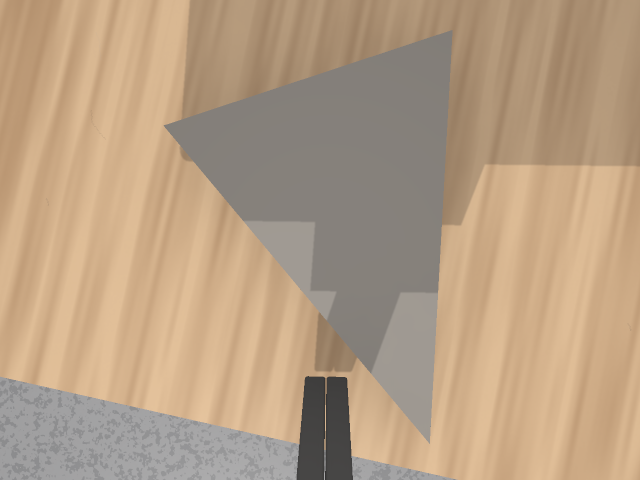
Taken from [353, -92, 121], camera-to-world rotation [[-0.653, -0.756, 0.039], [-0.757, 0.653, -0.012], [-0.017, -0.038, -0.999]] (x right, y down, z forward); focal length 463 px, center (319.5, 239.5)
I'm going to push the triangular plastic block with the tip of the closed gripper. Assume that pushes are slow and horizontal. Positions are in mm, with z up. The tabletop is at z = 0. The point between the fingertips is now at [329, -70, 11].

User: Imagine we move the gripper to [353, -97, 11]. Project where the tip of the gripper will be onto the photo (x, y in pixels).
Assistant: [345, 245]

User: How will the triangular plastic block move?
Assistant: It slides, and turns counterclockwise by about 20° (seen from above).

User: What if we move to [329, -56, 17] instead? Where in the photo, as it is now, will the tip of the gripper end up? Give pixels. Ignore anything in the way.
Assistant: [276, 448]
